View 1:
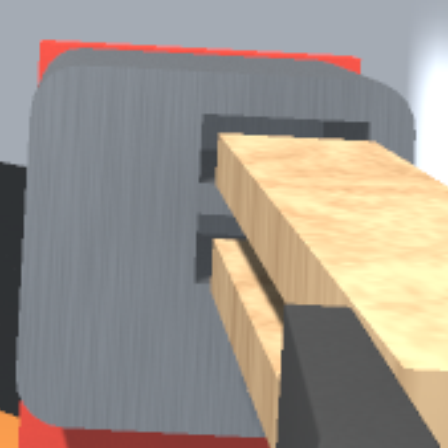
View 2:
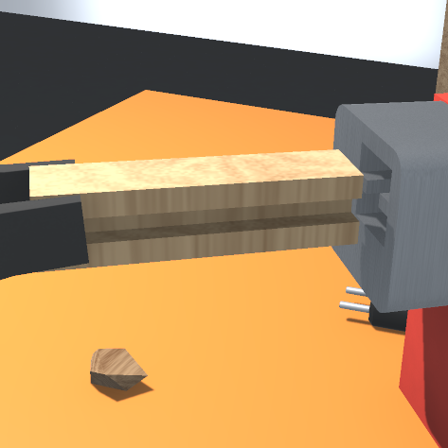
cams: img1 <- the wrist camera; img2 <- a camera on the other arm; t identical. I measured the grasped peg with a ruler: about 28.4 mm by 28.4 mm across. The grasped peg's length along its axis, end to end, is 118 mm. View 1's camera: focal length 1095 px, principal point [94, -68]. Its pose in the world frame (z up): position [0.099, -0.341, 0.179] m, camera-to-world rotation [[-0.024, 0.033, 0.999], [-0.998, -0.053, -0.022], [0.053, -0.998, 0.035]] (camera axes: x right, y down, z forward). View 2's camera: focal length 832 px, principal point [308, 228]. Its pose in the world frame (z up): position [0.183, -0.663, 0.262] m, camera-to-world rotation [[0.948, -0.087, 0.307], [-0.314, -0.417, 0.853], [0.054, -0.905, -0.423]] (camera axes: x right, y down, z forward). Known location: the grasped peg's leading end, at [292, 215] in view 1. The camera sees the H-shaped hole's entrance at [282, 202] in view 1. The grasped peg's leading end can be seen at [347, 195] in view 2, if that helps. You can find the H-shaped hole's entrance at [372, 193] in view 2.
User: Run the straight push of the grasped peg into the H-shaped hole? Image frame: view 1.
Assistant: Yes. It's lined up and straight, so guide it straight in.
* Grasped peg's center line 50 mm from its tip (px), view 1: [361, 298]
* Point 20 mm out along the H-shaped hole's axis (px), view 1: [302, 227]
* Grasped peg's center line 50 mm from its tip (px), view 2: [222, 204]
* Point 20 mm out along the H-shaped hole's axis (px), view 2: [324, 197]
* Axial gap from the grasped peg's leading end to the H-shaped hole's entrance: 10.4 mm
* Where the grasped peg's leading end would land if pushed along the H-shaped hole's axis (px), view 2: [372, 193]
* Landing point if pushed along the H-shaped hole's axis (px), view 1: [282, 203]
